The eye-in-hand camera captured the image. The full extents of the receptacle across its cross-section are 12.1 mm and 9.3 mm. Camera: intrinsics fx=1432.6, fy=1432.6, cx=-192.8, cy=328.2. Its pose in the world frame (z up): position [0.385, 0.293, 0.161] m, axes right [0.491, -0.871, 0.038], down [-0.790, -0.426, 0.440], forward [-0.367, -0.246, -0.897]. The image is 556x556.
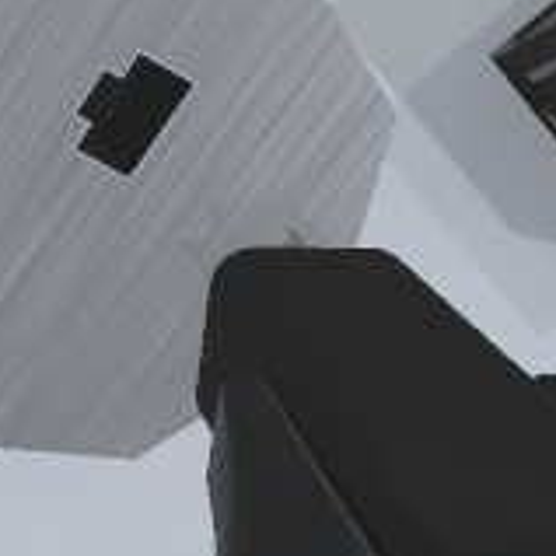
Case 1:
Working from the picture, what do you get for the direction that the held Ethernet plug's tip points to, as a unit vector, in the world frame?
[-0.03, -0.06, -1.00]
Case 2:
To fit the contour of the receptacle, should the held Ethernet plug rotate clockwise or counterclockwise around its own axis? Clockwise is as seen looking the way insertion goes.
Clockwise
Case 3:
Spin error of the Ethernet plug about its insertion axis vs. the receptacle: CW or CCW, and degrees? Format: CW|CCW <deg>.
CCW 29
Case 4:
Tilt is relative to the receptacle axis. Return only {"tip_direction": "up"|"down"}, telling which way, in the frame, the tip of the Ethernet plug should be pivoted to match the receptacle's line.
{"tip_direction": "up"}
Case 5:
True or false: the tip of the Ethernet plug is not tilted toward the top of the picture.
True
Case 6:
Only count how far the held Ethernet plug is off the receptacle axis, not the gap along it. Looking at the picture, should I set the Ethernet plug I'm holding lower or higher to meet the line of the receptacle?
higher
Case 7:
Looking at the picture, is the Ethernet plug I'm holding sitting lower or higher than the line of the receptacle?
lower
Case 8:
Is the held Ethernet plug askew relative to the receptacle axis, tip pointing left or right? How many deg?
Right, 2°
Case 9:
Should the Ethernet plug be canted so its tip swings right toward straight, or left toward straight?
Left
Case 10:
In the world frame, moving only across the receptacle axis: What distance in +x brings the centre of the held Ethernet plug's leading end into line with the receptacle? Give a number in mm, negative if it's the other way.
+0.8
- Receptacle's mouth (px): [134, 116]
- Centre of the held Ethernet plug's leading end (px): [241, 267]
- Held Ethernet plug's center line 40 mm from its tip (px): [432, 506]
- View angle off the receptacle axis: 23°
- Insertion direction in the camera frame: [-0.04, -0.44, 0.90]
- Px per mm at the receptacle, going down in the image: 9.0
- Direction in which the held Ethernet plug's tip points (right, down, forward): [0.00, -0.39, 0.92]
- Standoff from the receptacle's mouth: 38.8 mm
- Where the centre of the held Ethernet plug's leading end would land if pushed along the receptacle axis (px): [129, 122]
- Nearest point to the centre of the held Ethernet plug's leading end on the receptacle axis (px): [246, 259]
